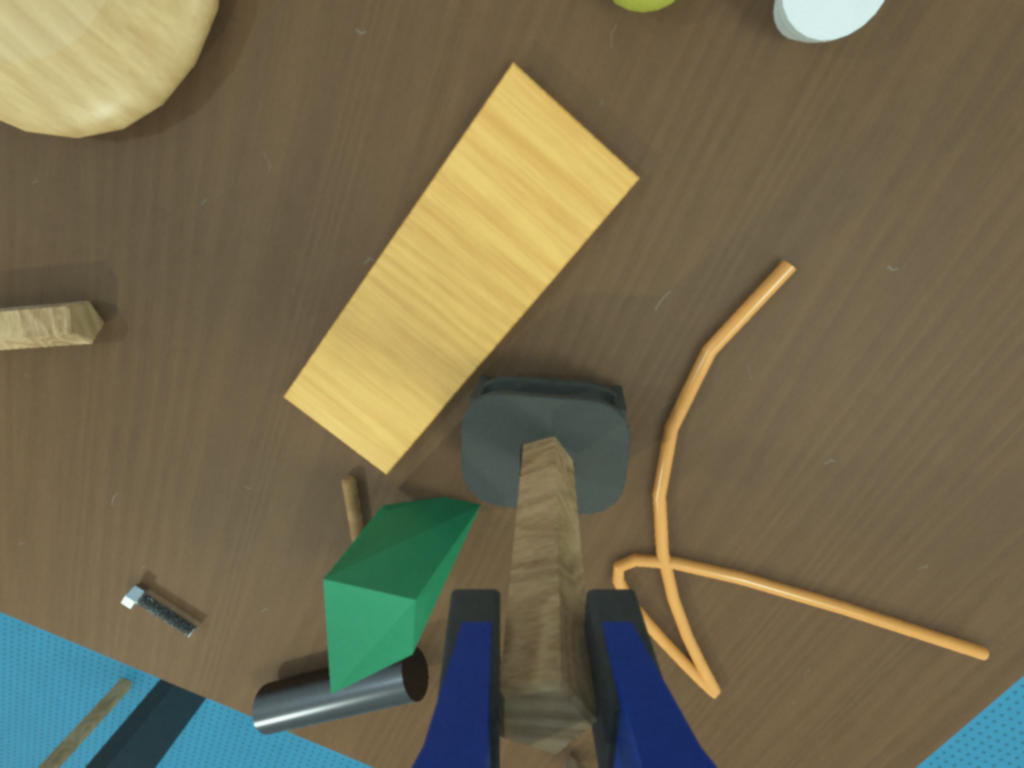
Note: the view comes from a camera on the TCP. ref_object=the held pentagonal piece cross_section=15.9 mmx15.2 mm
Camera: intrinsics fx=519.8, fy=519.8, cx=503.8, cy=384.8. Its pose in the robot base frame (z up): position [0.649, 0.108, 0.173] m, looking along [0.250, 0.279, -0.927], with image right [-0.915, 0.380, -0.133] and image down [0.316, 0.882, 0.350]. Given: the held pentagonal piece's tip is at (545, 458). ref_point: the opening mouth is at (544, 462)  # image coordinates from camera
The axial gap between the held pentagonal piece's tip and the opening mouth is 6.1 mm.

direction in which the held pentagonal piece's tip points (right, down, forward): [0.08, -0.34, 0.94]
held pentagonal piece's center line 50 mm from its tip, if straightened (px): (531, 568)
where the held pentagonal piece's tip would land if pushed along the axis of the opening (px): (546, 449)

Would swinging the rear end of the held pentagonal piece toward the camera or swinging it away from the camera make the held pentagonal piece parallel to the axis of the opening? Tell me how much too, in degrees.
away, 1 degree

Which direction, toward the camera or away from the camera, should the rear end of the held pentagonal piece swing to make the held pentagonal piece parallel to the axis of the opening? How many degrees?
away, 1 degree

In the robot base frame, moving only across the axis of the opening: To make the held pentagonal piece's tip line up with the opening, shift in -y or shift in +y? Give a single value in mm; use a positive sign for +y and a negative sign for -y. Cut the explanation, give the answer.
4

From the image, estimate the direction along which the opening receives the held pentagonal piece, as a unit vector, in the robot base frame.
[0.00, 0.00, -1.00]

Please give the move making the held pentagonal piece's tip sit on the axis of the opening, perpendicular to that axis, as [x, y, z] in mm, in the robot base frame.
[2.3, 4.2, 0.0]

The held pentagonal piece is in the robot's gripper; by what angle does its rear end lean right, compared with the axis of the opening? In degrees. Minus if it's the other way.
3

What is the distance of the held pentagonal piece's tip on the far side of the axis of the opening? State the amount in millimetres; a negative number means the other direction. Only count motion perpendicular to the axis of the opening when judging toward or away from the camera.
-5

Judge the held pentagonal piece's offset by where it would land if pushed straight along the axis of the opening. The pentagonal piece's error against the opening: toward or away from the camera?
Toward

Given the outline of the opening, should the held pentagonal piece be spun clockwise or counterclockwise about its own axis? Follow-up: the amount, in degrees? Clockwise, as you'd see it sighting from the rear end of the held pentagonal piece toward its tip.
clockwise, 2 degrees
